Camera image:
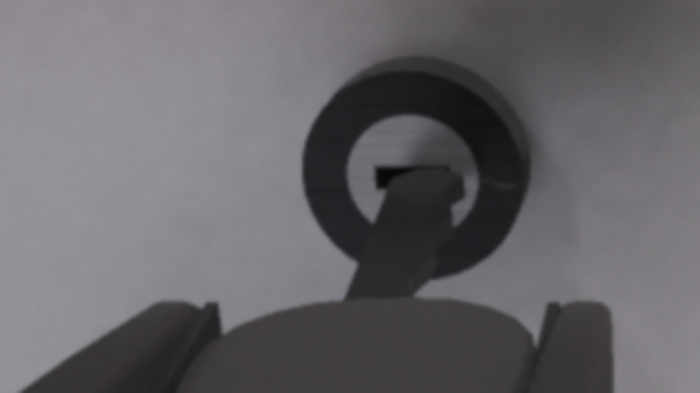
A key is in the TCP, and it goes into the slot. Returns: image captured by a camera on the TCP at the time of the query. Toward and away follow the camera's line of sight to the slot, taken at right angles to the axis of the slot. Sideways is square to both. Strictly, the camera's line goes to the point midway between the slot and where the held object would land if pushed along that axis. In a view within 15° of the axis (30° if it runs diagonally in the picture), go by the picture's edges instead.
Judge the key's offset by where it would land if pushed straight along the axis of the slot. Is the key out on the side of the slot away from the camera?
No

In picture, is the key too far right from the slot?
Yes

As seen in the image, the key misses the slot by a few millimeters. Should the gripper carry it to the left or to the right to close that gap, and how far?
To the left, 1.7 mm

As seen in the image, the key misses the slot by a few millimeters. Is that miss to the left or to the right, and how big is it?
To the right, 1.7 mm

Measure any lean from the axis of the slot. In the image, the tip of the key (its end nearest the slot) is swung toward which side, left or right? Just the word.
left
